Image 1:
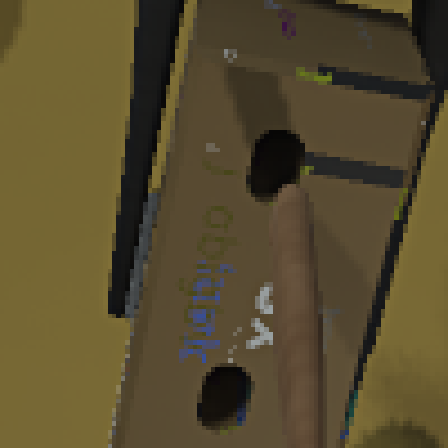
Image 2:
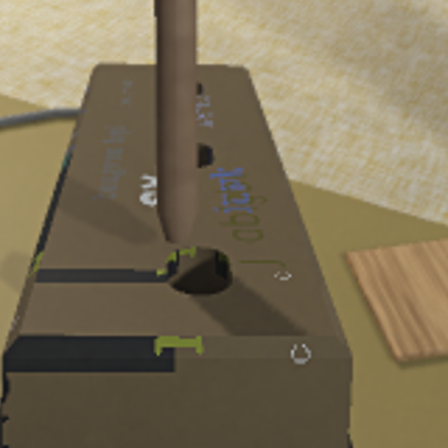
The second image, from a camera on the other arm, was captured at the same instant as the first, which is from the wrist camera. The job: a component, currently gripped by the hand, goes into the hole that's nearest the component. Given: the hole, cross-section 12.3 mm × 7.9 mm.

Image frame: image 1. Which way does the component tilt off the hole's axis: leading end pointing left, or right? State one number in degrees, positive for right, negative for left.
0

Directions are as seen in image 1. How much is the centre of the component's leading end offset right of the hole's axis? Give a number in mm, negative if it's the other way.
1.5

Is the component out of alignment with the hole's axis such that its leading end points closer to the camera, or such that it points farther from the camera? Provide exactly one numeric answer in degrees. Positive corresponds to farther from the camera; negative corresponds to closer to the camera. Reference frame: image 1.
-5

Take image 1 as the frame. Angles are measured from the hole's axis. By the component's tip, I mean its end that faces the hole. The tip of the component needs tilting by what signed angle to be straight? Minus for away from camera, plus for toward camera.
-5°

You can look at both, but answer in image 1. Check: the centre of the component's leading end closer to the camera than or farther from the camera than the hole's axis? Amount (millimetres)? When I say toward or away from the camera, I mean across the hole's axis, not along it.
4.4 mm farther

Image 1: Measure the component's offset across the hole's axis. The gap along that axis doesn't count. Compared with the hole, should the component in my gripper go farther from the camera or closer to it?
It should go closer to the camera.

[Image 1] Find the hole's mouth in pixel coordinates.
(276, 167)

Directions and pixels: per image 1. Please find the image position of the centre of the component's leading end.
(288, 200)

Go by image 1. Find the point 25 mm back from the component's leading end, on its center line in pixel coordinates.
(294, 290)

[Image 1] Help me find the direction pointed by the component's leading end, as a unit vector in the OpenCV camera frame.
[-0.11, -0.38, 0.92]

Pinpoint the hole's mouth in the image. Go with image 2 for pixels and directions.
(198, 269)

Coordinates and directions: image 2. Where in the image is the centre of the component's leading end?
(177, 235)

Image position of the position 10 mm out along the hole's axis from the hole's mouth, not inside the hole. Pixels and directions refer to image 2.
(200, 192)

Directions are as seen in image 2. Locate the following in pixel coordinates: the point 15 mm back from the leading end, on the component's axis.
(176, 118)

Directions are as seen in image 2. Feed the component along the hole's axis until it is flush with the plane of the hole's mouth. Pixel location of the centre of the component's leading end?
(176, 254)

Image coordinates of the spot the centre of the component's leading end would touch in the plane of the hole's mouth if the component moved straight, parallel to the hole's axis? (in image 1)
(288, 193)

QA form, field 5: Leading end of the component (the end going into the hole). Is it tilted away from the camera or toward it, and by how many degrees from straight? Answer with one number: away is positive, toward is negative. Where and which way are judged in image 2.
-5°

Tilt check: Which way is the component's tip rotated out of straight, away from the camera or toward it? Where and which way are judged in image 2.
The tip is rotated 5° toward the camera.
